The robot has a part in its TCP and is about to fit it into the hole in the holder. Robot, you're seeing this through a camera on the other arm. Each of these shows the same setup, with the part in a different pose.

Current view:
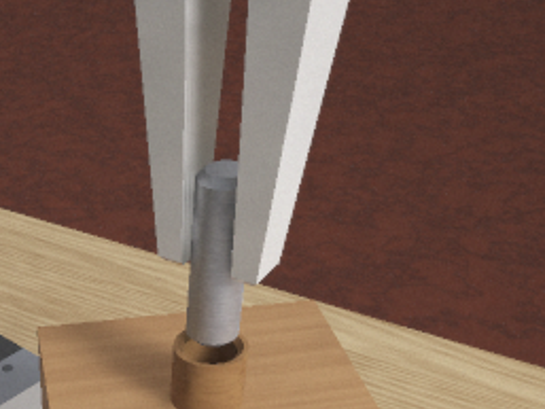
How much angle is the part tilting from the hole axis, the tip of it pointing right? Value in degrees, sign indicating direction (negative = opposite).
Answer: 0
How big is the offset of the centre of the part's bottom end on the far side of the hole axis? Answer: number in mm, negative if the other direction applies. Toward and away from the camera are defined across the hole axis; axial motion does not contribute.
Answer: 0.0
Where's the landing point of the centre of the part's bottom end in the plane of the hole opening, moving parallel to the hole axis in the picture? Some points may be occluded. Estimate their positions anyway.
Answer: (210, 345)

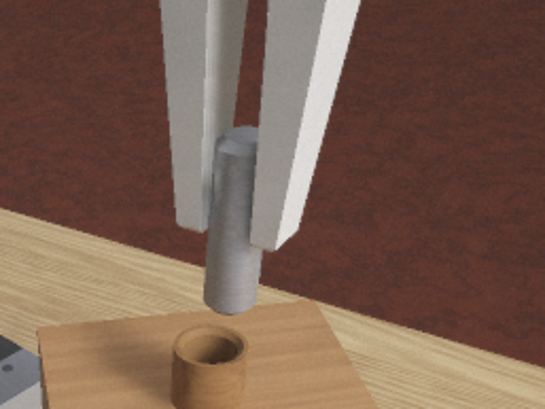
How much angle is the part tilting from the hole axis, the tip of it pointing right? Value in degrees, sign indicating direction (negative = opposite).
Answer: 0
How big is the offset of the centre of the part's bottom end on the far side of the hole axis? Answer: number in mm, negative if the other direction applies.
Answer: 7.0
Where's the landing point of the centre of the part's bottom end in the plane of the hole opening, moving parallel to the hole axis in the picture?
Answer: (226, 331)

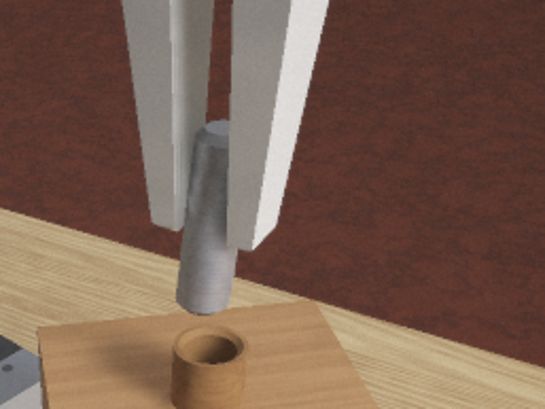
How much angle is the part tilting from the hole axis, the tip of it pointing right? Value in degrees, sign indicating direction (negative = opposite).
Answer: -3
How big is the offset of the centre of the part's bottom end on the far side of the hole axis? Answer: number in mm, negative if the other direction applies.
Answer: 0.3
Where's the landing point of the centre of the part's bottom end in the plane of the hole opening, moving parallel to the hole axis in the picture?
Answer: (198, 343)

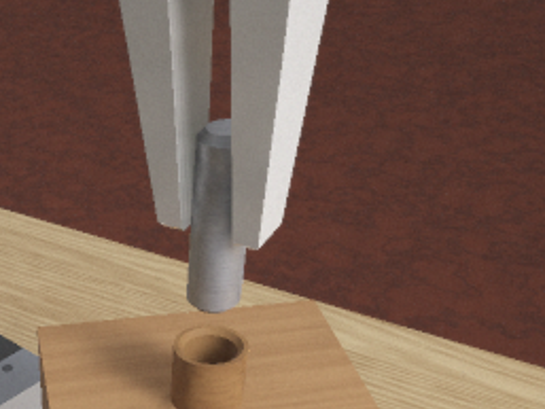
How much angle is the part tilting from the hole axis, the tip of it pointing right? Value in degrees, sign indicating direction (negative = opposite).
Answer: 0
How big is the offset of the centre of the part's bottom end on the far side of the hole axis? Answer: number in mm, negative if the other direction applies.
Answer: 1.7
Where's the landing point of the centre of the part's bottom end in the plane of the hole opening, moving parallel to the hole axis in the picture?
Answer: (209, 341)

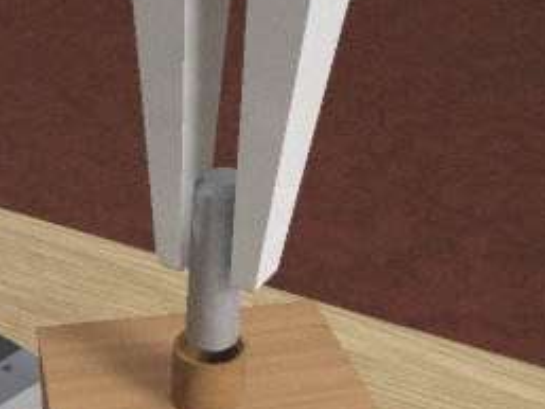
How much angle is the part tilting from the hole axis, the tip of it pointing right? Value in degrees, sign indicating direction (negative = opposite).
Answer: 0
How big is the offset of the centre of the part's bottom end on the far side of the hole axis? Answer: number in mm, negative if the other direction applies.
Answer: 0.0
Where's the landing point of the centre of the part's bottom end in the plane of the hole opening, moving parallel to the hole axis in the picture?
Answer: (210, 345)

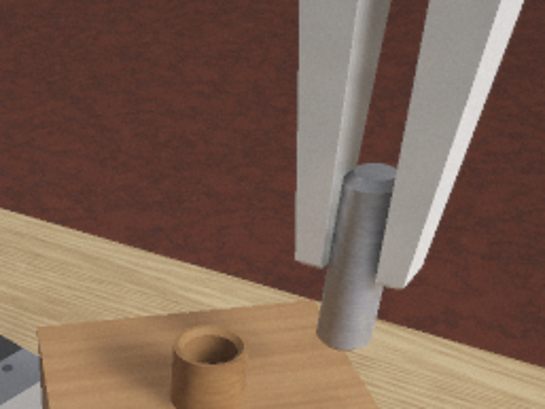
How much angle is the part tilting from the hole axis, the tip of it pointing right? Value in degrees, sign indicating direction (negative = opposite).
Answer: 0
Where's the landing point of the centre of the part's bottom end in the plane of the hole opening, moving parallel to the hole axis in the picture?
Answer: (342, 341)

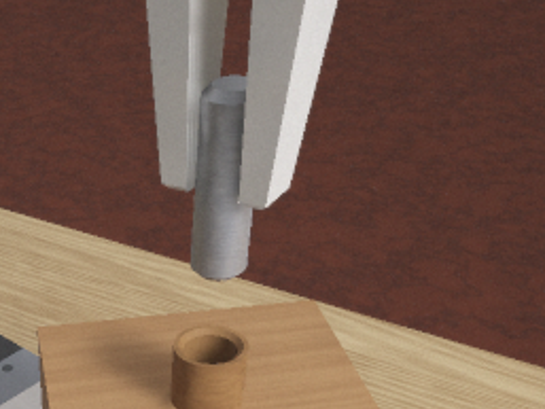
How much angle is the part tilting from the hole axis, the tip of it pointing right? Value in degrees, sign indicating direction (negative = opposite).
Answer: 0
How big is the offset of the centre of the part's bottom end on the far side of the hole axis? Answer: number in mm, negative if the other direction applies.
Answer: 0.0
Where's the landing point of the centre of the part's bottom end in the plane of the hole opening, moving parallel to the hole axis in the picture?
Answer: (211, 345)

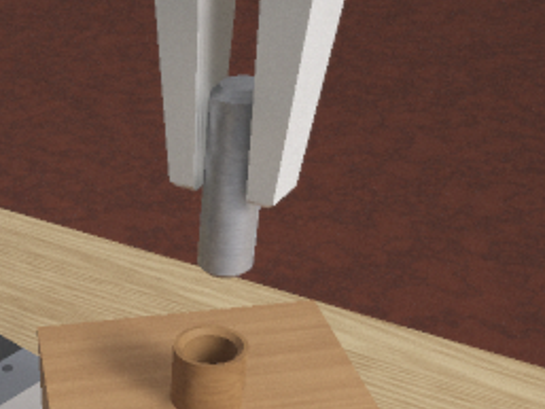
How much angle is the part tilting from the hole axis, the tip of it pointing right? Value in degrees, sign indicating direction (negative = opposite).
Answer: 0
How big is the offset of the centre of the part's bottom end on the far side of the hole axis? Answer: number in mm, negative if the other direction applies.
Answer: 3.9
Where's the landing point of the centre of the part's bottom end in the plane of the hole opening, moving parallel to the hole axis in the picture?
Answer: (217, 337)
